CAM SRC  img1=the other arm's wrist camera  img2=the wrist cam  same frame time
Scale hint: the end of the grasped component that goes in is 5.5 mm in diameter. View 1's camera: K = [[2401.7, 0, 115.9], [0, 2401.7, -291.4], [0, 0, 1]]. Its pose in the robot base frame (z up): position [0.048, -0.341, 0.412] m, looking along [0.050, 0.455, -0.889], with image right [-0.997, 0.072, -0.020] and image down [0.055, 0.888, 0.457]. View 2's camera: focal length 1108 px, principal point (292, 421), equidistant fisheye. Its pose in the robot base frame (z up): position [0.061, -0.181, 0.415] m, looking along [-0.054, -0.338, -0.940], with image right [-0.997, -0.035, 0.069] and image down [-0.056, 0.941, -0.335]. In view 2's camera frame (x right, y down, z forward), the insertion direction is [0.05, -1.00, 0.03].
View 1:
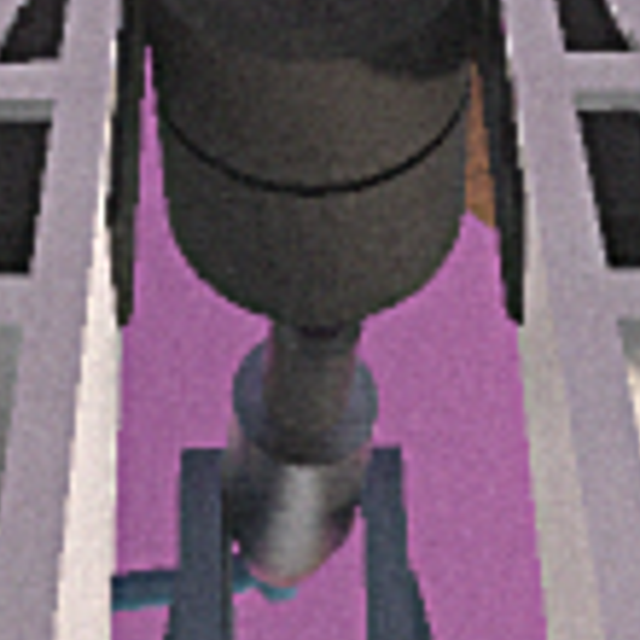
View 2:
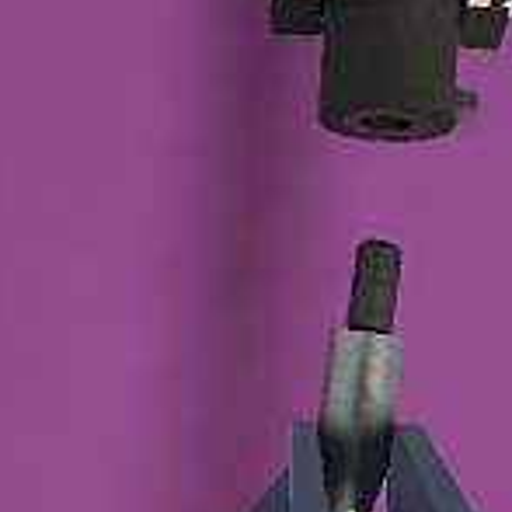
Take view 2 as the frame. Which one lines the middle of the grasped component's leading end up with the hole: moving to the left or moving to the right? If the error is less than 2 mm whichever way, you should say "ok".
ok
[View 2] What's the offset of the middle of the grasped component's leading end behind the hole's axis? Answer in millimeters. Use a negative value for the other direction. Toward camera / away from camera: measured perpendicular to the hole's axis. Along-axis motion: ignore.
1.1
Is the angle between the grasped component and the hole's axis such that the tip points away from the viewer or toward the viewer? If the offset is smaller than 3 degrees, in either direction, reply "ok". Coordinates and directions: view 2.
ok
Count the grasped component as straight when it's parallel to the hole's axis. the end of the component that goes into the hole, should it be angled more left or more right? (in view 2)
left
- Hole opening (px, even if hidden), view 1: (314, 192)
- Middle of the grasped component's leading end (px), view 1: (317, 310)
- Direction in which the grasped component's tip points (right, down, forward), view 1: [0.01, -0.68, -0.74]
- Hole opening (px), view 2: (386, 123)
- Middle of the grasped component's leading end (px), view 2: (380, 242)
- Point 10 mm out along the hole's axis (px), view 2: (383, 204)
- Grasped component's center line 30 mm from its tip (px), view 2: (344, 498)
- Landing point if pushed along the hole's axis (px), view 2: (385, 125)
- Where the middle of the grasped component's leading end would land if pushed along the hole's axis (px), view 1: (313, 174)
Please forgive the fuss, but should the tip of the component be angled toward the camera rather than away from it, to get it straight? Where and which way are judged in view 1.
No
